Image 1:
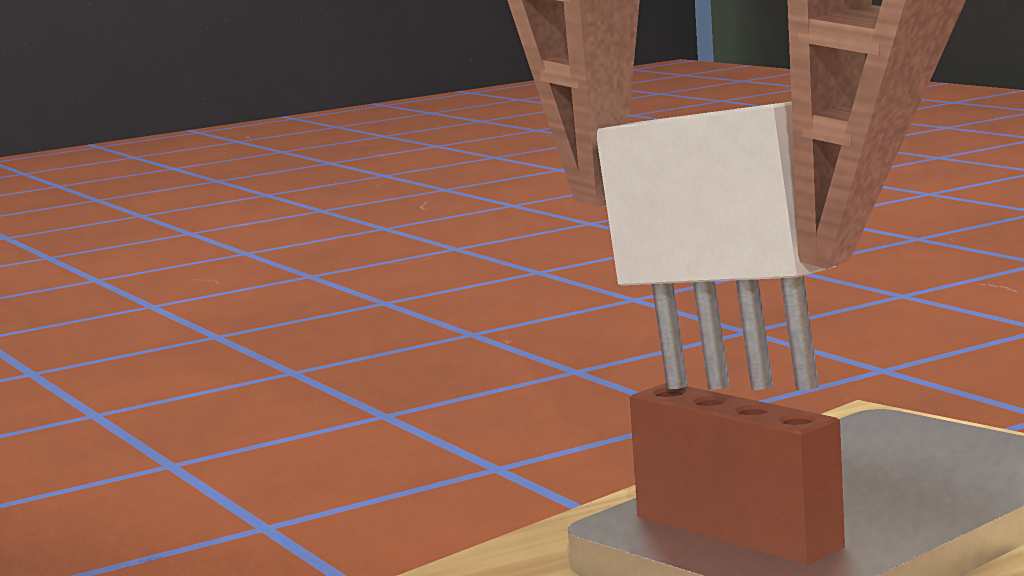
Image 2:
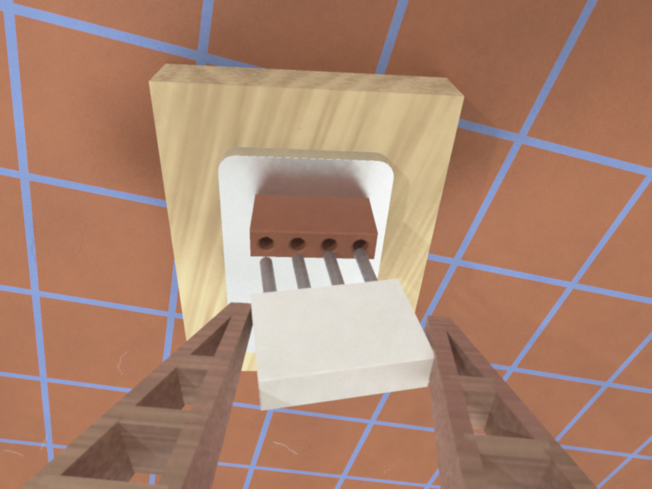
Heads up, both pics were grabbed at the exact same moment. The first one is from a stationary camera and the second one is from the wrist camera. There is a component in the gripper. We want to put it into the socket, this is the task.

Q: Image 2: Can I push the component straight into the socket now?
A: Not yet. Tilt the component's back end 8.1 degrees to the left and 2.2 degrees toward the viewer, pivoting on its leading end. Turn it 2.2 degrees clockwise, as seen from its back end. Shift the component 2.1 mm toward the viewer. Then guide it straight in.
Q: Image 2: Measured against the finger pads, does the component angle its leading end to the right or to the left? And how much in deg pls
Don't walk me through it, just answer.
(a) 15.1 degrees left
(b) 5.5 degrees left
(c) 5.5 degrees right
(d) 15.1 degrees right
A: a
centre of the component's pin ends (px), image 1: (740, 387)
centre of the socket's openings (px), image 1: (731, 405)
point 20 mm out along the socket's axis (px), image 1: (723, 266)
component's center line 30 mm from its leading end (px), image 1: (710, 177)
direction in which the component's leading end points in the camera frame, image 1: [0.15, 0.98, 0.10]
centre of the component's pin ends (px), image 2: (313, 257)
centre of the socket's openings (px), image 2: (313, 245)
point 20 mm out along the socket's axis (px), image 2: (315, 297)
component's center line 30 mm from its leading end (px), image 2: (338, 348)
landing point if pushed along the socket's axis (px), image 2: (313, 252)
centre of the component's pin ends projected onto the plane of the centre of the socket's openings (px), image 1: (741, 401)
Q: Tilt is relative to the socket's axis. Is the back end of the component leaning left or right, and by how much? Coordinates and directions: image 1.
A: Left, 5.0°
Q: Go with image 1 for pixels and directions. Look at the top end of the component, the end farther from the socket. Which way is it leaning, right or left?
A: Left
